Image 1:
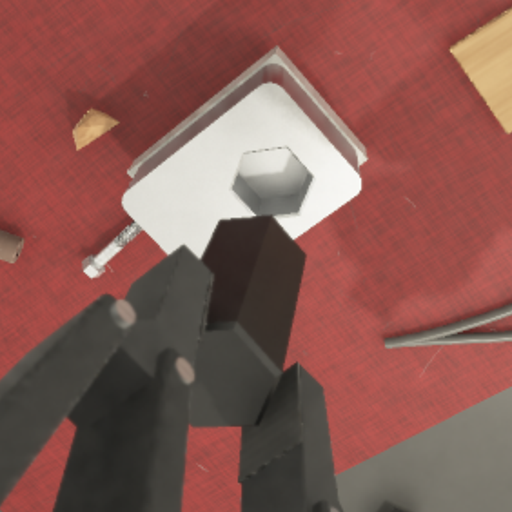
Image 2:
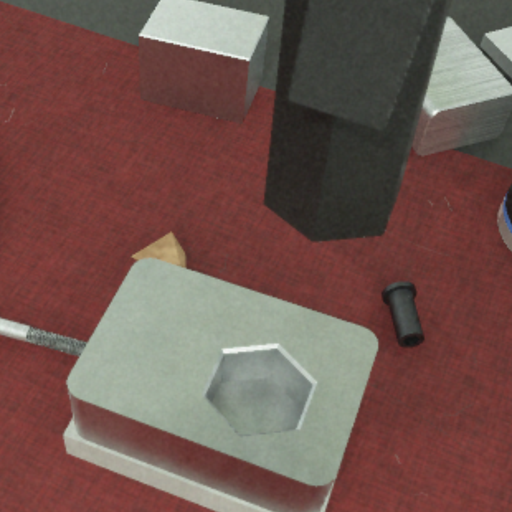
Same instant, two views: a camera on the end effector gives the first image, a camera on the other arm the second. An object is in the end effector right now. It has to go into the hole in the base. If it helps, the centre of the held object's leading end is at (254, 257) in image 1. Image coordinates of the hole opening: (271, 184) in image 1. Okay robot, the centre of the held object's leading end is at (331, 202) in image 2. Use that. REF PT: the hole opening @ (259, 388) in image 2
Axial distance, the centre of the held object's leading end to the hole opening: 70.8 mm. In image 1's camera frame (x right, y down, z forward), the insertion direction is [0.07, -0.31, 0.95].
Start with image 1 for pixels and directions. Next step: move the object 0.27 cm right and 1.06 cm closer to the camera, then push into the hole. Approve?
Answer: Not yet. That move goes the wrong way. Tilt the object's rear end 5.8° right, pivoting on its leading end. Move the object 0.27 cm right and 1.06 cm farther from the camera. Then slide it straight in.
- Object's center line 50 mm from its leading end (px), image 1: (216, 368)
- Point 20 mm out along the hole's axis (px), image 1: (269, 208)
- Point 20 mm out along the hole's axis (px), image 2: (267, 350)
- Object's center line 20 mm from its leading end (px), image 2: (345, 126)
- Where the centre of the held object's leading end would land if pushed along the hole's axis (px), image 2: (288, 370)
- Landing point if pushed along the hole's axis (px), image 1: (268, 159)
